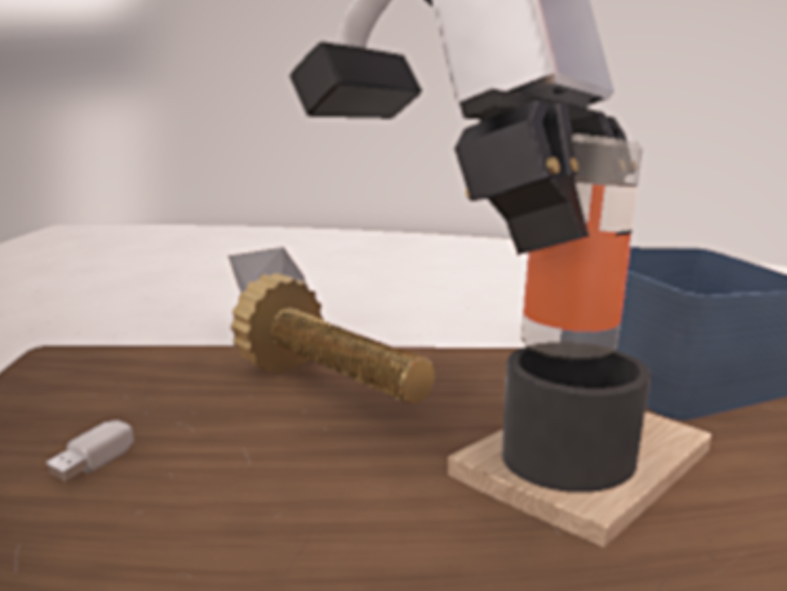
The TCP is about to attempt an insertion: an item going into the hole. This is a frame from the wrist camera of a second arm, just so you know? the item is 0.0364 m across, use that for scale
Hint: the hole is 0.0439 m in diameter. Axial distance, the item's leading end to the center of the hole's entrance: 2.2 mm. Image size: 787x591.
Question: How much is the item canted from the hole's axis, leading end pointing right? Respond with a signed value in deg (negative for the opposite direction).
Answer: 0
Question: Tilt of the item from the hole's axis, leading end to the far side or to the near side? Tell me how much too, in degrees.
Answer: 0°
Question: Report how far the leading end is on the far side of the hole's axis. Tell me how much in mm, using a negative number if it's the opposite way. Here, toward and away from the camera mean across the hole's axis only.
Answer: 13.9
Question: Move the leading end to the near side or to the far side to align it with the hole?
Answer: near side
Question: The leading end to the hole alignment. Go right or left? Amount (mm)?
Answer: right, 4.7 mm
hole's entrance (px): [579, 364]
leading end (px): [568, 345]
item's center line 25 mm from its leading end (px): [575, 280]
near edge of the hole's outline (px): [577, 388]
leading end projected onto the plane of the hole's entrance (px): [567, 350]
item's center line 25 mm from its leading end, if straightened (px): [575, 280]
